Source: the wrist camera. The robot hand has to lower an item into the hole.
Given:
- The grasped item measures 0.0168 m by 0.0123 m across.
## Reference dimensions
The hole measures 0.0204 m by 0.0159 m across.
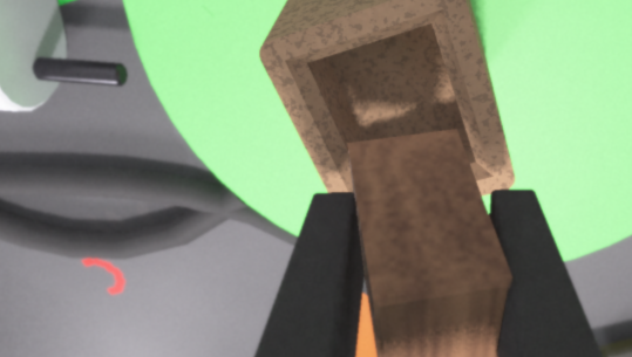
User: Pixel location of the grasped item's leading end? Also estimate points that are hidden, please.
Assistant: [403, 185]
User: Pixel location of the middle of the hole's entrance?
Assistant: [395, 121]
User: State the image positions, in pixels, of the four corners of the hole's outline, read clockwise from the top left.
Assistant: [304, 69], [432, 28], [477, 169], [365, 198]
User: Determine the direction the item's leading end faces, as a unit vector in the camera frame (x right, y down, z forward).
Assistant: [-0.18, -0.69, 0.70]
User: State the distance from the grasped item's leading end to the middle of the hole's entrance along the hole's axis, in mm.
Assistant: 6.9 mm
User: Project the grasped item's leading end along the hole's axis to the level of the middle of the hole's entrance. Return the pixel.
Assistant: [404, 155]
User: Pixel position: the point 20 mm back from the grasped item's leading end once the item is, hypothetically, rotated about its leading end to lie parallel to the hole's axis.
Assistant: [399, 310]
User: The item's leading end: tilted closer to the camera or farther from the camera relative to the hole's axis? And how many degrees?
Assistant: Closer, 9°
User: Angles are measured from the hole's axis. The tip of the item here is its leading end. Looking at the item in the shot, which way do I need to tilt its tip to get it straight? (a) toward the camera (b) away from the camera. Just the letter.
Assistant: b
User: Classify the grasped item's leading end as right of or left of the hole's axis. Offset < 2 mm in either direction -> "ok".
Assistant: ok
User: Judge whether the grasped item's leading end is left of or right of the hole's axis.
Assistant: Right
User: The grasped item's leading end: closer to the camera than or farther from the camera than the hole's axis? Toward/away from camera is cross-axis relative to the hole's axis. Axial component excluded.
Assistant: Farther
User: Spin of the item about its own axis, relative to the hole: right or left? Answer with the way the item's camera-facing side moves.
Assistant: Right
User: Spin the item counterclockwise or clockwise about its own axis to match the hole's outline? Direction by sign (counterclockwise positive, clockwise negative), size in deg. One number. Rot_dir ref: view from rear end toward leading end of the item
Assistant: 17
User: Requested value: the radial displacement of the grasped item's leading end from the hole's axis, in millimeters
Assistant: 5.1 mm
